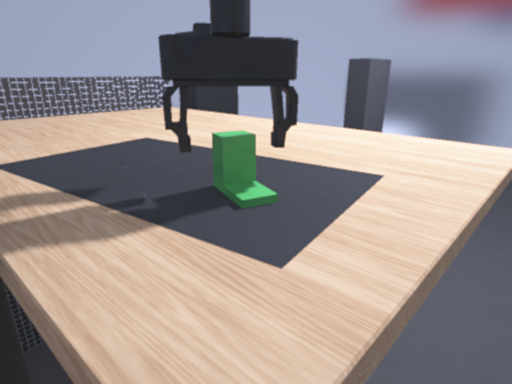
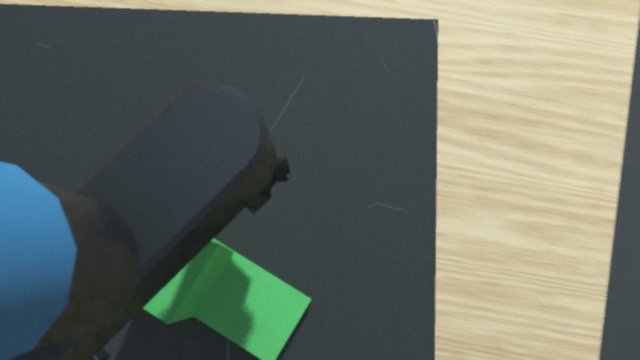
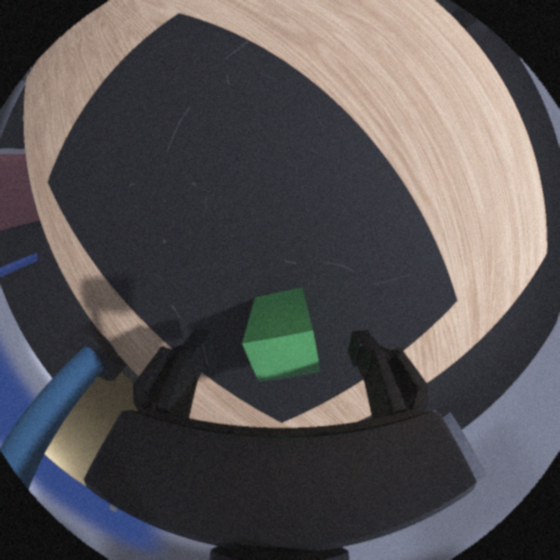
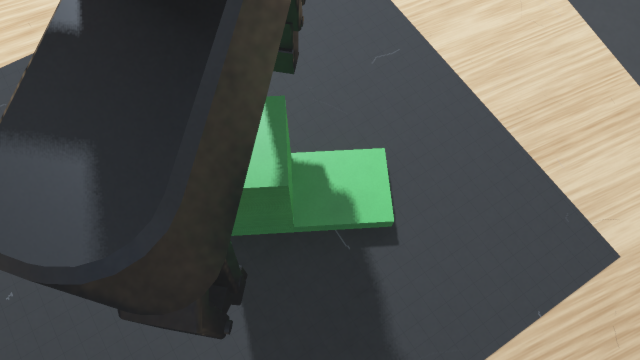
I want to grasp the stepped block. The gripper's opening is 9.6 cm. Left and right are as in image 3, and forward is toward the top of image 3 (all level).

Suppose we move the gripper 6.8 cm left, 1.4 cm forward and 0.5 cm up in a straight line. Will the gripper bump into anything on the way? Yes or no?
Yes
